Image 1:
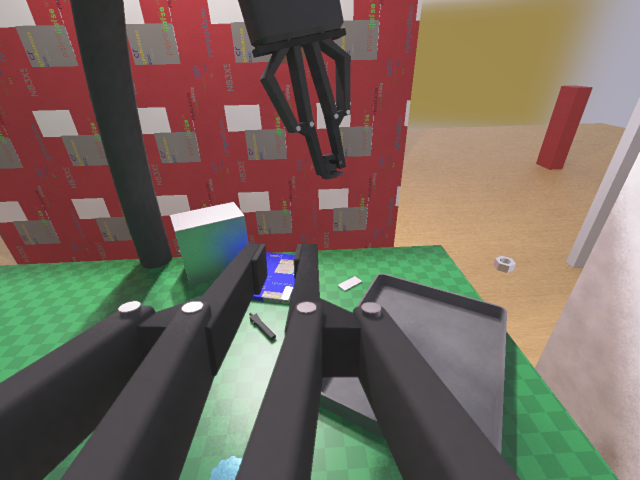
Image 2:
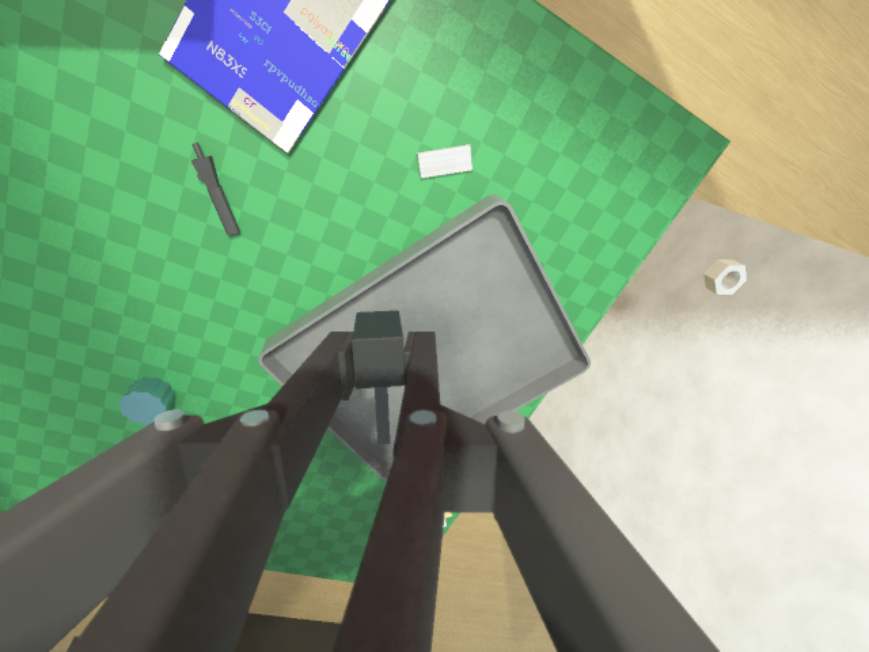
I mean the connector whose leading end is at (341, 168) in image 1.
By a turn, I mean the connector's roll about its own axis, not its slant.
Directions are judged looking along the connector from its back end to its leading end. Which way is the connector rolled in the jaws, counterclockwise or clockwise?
counterclockwise

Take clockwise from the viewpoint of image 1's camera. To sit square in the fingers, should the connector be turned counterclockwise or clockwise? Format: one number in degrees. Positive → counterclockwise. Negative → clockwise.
9
